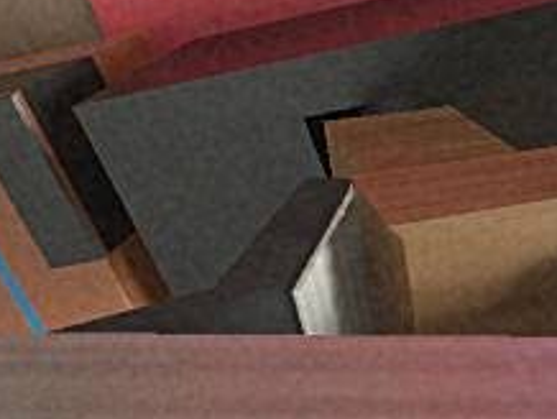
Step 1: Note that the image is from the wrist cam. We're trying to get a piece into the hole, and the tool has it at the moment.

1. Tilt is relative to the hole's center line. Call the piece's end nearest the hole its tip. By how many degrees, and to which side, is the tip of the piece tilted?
26.7° to the left
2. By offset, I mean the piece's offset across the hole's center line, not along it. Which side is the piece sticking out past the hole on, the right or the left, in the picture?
right
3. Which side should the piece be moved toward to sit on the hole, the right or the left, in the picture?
left
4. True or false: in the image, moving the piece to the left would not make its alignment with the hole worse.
True
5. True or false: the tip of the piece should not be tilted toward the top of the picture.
False
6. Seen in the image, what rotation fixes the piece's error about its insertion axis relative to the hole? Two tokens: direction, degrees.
anticlockwise 11.7
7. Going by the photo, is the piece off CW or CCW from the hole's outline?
It's off 11.7° CW.
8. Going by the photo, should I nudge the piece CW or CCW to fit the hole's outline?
Nudge it 11.7° CCW.
